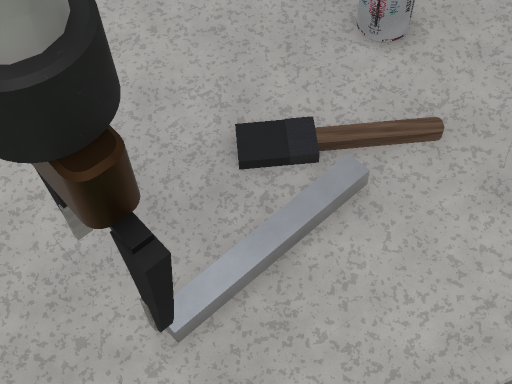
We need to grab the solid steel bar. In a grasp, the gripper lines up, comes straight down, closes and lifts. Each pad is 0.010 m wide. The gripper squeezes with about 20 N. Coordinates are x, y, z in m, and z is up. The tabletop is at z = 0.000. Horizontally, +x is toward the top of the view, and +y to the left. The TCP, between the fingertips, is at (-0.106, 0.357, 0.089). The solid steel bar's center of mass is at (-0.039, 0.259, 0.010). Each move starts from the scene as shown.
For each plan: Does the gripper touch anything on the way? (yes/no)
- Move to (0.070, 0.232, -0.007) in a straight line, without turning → yes
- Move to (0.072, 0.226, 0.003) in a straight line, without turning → yes
